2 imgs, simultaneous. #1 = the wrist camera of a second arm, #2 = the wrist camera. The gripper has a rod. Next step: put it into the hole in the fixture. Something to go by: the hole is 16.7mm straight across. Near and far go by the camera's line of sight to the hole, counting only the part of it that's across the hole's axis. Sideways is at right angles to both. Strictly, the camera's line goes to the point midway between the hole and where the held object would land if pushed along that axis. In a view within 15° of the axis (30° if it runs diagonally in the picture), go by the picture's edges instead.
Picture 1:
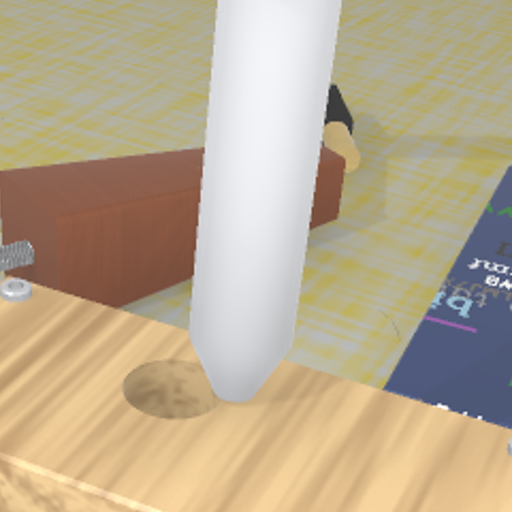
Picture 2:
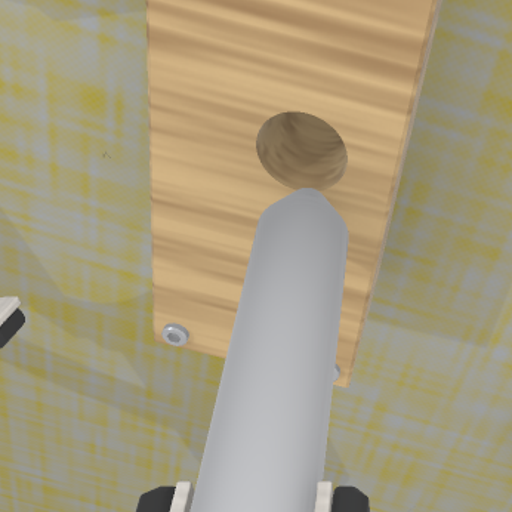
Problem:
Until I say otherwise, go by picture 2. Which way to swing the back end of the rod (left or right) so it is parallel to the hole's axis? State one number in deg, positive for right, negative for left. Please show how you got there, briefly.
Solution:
Tip at [308, 202]
50 mm back along its center line: [273, 408]
If it were straight, that would be at [229, 404]
The difference has a component of 41.9 px right
At about 7.02 px/mm, that's 41.9 / 7.02 = 6.0 mm
Its back end leans asin(6.0 / 50) = 7° that way, so its tip points left
Answer: -7

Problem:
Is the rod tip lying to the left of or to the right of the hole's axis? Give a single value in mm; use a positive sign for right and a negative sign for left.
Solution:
4.4

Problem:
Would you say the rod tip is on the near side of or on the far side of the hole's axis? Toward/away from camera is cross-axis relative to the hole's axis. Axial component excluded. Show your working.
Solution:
Picture 2: tip at [308, 202], hole at [301, 153]
Picture 1: tip at [234, 392], hole at [173, 388]
Let g be the gap along the axis, d the offset away from picture 2's camera, and s the offset to the right in picture 2
s ≈ 4.4 mm
In picture 2 it looks 7.7 mm out along the axis: 0.59 g + 0.81 d - 0.02 s = 7.7
In picture 1 it looks -0.2 mm out along the axis: 0.81 g - 0.35 d + 0.46 s = -0.2
Solving: g = 1.1 mm, d = 8.8 mm
Answer: far side
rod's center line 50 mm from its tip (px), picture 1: [271, 71]
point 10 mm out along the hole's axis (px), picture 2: [288, 185]
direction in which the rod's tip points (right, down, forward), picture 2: [0.00, -0.70, 0.72]
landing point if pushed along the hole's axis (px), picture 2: [309, 198]
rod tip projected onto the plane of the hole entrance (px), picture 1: [233, 397]
